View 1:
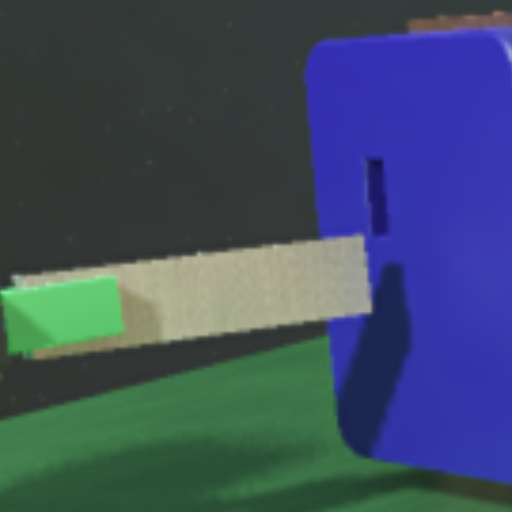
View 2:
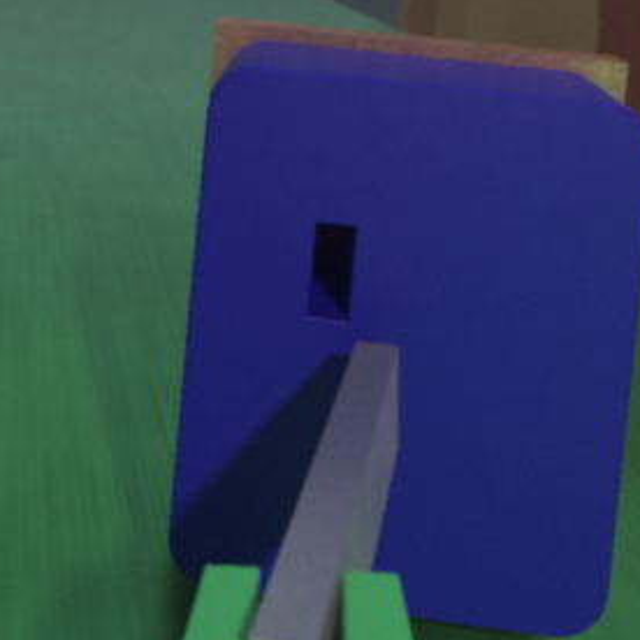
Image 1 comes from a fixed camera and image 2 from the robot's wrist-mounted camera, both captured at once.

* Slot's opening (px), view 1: (376, 198)
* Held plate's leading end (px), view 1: (362, 274)
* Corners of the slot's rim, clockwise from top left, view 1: (363, 159), (382, 159), (388, 236), (370, 235)
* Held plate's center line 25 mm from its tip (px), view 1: (252, 288)
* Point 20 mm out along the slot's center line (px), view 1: (299, 209)
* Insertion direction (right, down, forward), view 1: [0.77, -0.14, 0.62]
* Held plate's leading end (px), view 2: (377, 393)
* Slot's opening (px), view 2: (331, 272)
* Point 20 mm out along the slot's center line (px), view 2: (332, 319)
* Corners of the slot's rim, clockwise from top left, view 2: (316, 222), (356, 227), (347, 322), (306, 317)
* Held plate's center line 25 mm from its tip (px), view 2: (355, 471)
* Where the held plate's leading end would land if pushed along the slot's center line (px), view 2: (374, 362)
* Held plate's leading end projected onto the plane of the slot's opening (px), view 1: (405, 266)
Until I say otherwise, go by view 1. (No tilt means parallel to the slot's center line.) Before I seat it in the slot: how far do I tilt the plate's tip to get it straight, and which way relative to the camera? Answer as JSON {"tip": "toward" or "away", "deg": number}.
{"tip": "away", "deg": 10}
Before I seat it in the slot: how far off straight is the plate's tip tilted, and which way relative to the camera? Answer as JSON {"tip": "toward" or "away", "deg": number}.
{"tip": "toward", "deg": 10}
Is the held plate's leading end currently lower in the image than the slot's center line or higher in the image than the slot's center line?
Lower
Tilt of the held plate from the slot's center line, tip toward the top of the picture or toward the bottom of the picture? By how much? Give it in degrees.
2° down
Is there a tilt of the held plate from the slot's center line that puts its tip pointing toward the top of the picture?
No
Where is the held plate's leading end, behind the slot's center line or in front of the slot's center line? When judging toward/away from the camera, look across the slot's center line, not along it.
In front
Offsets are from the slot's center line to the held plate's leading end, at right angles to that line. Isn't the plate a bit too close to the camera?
Yes
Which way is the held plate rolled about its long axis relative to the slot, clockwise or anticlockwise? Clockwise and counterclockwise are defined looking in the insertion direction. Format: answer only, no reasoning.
Anticlockwise
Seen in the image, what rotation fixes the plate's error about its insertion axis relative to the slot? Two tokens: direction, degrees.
clockwise 5
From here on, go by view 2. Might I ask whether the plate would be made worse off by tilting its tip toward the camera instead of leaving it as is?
No
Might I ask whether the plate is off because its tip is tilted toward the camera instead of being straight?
No
